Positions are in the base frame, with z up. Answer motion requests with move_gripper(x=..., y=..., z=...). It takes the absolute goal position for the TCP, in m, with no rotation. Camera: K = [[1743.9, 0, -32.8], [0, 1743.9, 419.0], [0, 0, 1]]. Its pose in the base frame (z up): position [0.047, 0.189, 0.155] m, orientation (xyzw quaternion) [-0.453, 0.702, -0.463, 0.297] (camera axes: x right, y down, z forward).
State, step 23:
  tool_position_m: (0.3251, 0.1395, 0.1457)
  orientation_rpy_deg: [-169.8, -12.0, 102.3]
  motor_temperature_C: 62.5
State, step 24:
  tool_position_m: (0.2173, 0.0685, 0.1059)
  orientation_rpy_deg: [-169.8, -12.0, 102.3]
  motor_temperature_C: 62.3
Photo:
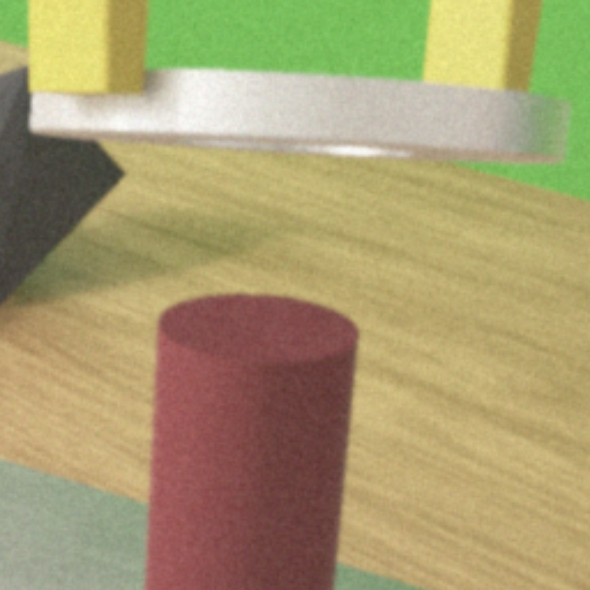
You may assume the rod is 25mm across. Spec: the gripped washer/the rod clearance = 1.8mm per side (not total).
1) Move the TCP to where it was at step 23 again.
move_gripper(x=0.3251, y=0.1395, z=0.1457)
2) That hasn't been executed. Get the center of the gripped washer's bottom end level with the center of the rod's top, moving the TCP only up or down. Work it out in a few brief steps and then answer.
Now at (0.2173, 0.0685, 0.1059)
Move by (0.0000, 0.0000, -0.0230)
x: 0.2173 + 0.0000 = 0.2173
y: 0.0685 + 0.0000 = 0.0685
z: 0.1059 - 0.0230 = 0.0829
Answer: move_gripper(x=0.2173, y=0.0685, z=0.0829)
